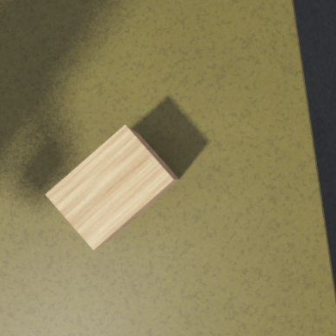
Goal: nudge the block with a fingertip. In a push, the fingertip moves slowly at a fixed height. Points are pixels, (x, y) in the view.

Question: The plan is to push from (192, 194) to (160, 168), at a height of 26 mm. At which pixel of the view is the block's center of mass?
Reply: (118, 186)

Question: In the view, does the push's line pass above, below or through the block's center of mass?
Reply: Above it

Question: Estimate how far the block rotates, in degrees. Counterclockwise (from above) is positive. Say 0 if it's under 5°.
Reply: 17
